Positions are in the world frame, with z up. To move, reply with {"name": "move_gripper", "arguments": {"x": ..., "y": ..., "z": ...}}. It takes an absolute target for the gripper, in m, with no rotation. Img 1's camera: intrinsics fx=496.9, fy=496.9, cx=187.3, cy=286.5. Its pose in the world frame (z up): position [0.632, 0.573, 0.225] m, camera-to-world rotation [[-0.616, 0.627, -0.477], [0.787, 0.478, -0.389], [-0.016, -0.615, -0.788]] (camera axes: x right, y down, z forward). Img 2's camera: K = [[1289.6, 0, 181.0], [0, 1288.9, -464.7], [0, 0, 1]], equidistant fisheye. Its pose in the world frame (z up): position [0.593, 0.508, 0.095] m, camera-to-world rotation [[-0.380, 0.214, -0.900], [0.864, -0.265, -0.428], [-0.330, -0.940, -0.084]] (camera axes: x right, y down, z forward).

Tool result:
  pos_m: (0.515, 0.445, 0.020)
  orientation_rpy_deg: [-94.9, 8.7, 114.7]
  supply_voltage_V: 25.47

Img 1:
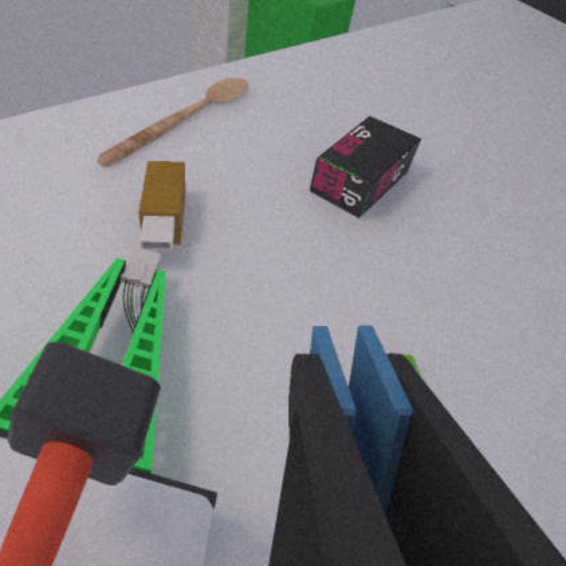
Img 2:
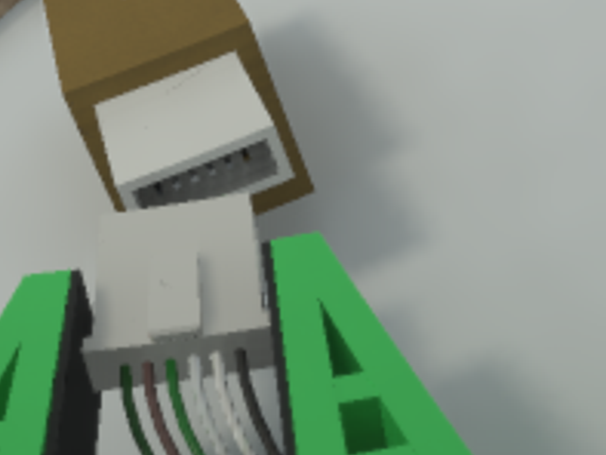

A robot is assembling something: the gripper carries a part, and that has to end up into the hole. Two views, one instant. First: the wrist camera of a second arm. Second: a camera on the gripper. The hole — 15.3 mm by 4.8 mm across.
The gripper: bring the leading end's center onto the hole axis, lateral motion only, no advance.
{"name": "move_gripper", "arguments": {"x": 0.513, "y": 0.448, "z": 0.019}}
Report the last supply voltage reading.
25.47 V
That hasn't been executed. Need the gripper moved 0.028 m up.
{"name": "move_gripper", "arguments": {"x": 0.515, "y": 0.445, "z": 0.048}}
